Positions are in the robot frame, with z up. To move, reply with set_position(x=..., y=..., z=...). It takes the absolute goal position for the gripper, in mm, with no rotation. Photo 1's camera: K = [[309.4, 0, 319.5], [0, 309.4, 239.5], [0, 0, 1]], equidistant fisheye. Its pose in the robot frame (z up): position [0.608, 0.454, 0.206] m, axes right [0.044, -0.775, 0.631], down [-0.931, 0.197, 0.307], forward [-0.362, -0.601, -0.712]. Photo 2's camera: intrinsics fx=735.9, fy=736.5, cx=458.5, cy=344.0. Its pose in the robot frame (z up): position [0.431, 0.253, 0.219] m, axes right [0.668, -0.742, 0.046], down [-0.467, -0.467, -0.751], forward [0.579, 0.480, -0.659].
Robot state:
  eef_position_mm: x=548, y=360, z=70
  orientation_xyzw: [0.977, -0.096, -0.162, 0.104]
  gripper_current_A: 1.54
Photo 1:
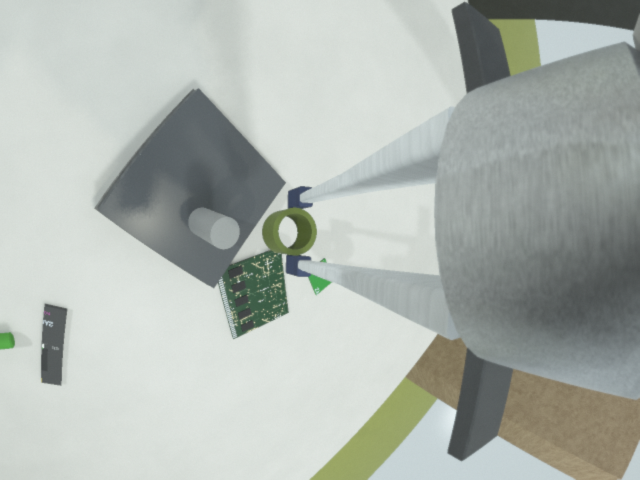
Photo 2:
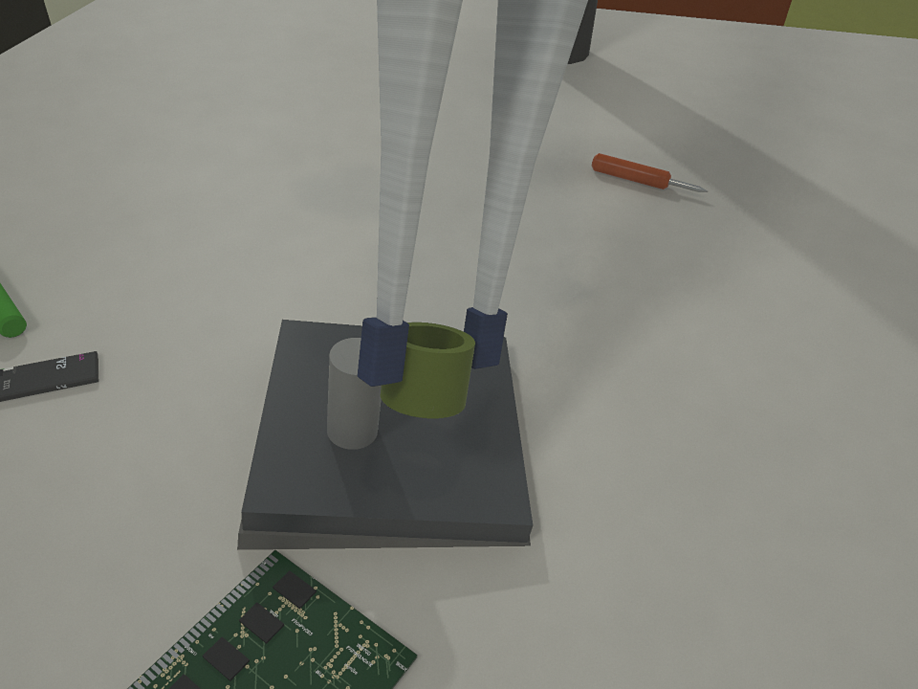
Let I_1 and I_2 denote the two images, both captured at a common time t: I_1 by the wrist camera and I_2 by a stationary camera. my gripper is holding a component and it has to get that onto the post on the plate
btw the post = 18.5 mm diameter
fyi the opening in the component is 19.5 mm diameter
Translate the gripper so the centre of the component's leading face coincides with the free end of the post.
set_position(x=552, y=394, z=64)
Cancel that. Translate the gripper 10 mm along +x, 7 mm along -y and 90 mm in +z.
set_position(x=558, y=353, z=160)
